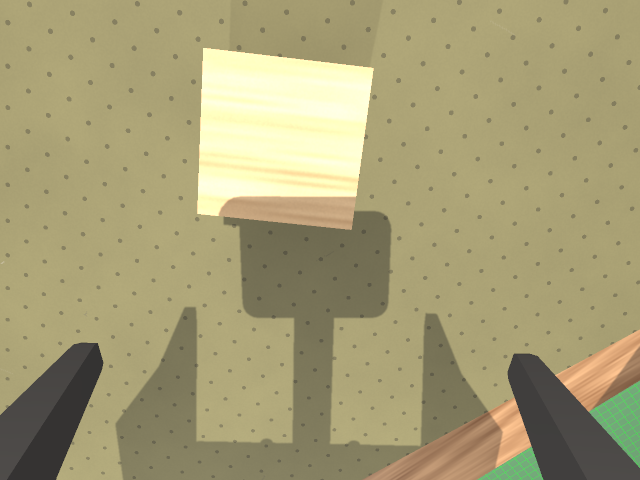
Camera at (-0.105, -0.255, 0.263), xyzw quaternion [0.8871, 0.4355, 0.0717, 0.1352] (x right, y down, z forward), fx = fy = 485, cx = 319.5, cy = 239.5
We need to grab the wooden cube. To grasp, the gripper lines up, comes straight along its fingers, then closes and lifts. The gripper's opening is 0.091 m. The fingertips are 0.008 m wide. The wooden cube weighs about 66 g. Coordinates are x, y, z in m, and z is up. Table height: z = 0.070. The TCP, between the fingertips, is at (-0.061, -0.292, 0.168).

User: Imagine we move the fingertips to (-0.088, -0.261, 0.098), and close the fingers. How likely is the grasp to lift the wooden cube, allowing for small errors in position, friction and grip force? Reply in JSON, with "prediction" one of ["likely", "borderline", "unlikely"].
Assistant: {"prediction": "likely"}

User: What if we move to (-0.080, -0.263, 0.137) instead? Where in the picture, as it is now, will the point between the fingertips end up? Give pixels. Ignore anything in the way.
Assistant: (351, 186)
